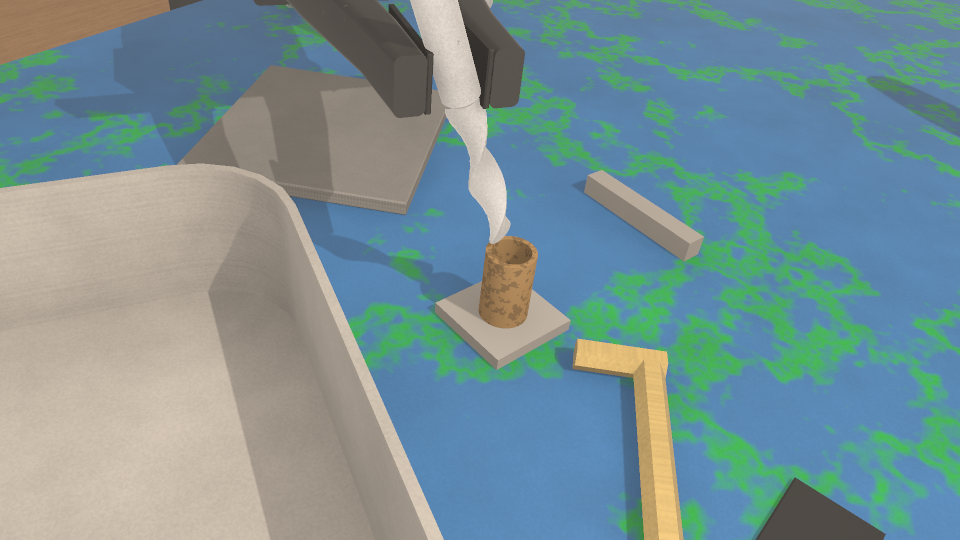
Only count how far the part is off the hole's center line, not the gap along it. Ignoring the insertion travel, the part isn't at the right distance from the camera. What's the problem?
It's too far from the camera.

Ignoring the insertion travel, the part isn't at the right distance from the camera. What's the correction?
Bring it closer to the camera.

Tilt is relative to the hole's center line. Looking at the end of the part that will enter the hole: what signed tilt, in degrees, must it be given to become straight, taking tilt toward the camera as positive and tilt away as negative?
11°

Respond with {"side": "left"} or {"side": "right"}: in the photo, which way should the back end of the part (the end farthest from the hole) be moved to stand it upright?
{"side": "right"}

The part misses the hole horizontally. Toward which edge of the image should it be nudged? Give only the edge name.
right
